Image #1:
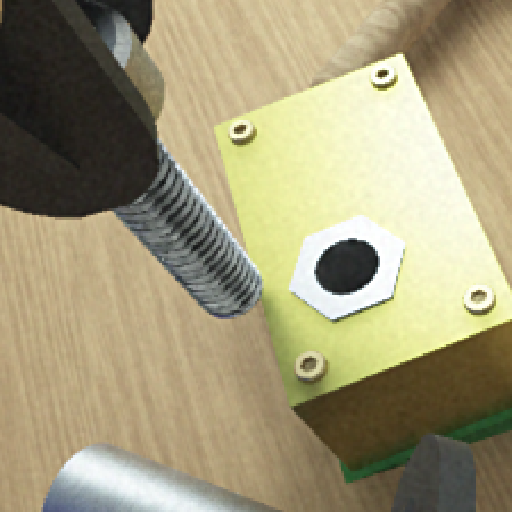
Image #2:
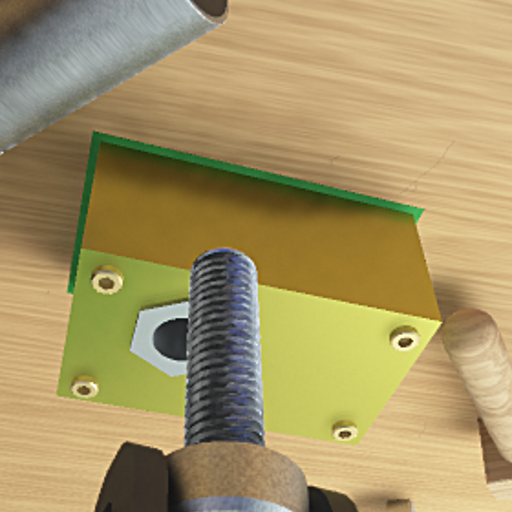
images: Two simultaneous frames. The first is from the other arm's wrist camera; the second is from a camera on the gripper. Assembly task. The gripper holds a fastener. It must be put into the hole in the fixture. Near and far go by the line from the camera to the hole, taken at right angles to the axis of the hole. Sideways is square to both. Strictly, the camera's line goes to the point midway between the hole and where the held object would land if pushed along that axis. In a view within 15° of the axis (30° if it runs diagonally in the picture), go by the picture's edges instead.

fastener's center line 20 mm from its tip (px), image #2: (223, 355)
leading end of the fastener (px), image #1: (233, 292)
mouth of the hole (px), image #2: (183, 340)
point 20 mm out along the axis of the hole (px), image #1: (308, 197)
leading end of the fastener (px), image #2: (223, 272)
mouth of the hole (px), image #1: (347, 266)
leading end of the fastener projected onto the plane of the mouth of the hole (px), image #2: (223, 265)
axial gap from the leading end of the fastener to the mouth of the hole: 1.8 mm
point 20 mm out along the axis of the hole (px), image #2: (180, 420)
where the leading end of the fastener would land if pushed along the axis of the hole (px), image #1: (237, 297)
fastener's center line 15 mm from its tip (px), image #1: (193, 245)
